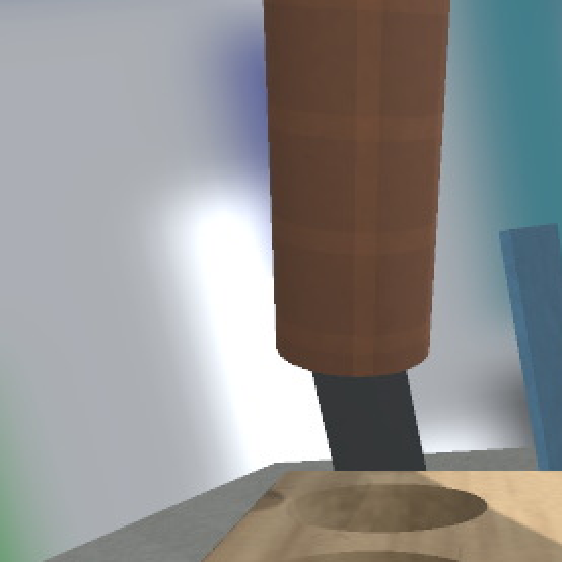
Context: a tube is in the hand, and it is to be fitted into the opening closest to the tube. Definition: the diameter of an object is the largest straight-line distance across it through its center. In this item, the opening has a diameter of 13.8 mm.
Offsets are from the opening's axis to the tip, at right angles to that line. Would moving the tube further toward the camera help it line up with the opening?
Yes
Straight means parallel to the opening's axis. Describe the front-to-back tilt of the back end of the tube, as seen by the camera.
Leaning toward the camera
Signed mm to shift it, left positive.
-2.1 mm
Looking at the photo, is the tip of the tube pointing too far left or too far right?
It's pointing too far left.
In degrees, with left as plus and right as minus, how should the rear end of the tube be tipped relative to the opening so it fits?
+2°
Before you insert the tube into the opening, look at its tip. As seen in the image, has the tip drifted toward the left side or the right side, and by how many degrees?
The left side, 2 degrees
